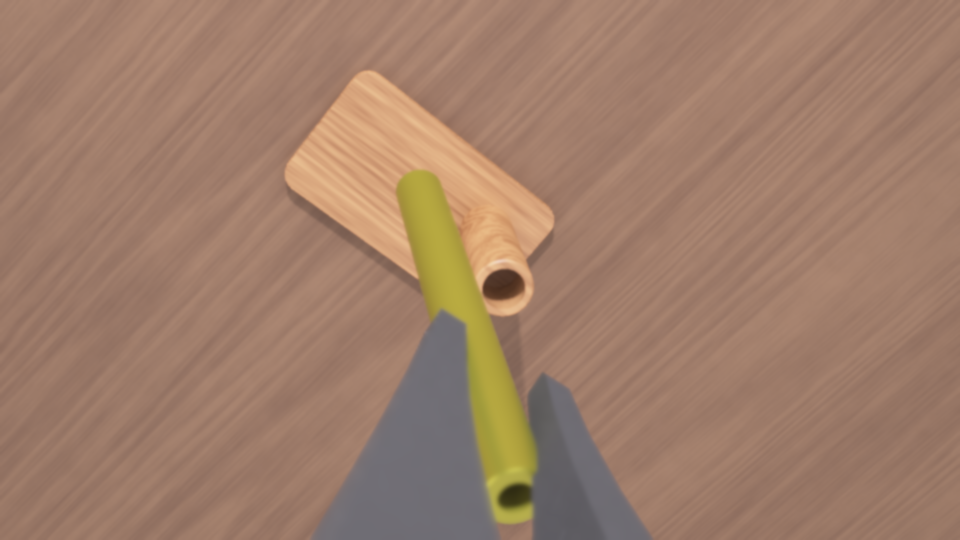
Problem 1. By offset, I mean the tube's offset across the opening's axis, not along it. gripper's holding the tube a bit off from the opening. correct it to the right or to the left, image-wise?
to the right
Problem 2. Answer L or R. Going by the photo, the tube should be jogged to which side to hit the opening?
R
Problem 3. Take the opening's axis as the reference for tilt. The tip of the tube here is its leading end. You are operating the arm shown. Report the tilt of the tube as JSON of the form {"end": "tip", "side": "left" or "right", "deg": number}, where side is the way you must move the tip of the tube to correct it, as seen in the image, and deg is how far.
{"end": "tip", "side": "right", "deg": 4}
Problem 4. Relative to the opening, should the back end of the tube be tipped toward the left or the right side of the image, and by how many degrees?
Toward the left side, 4 degrees
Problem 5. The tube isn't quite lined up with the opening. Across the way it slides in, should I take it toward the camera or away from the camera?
away
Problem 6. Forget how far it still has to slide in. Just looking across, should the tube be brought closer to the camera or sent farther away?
farther away
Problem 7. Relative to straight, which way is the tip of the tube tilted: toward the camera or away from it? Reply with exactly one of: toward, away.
toward
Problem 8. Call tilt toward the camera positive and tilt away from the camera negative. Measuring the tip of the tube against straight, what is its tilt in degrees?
+10°
